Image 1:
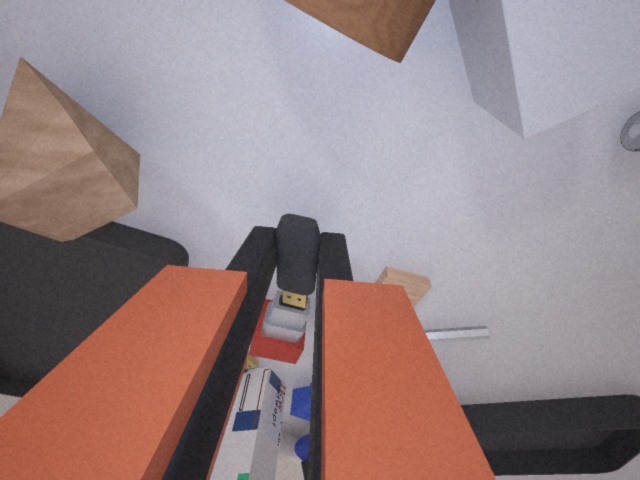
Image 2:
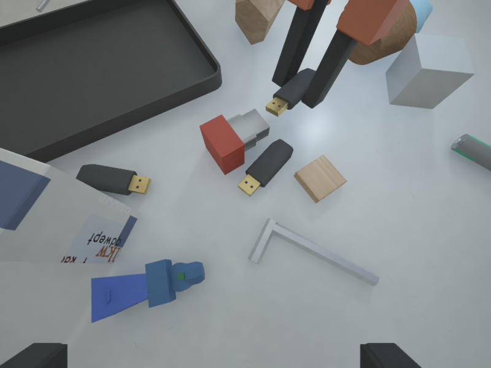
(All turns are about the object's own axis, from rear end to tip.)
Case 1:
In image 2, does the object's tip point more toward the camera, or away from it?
Toward
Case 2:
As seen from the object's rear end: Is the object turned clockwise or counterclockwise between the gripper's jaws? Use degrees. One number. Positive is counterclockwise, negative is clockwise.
-12
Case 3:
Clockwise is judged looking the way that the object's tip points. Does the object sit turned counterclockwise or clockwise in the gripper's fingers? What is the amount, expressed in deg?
Clockwise, 12 degrees
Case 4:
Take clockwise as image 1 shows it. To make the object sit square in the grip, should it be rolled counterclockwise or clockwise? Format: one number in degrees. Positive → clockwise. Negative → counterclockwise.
-12
